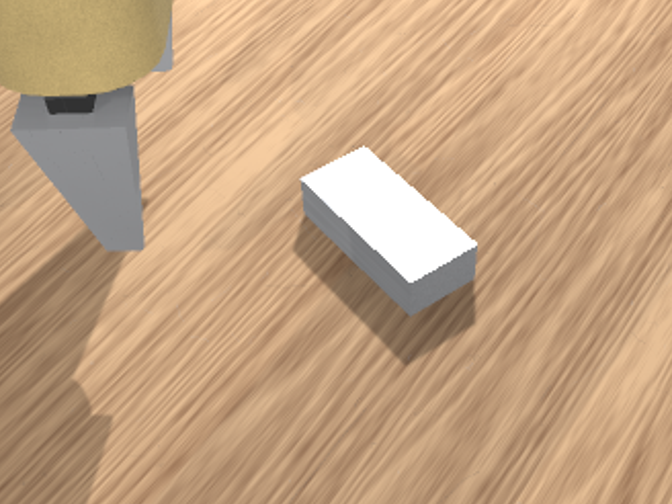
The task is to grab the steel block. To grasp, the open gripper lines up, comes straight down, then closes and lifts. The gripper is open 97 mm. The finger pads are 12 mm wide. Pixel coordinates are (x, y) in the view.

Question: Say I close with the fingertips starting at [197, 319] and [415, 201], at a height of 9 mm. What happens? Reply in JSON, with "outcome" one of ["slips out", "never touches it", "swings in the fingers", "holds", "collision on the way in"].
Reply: {"outcome": "holds"}
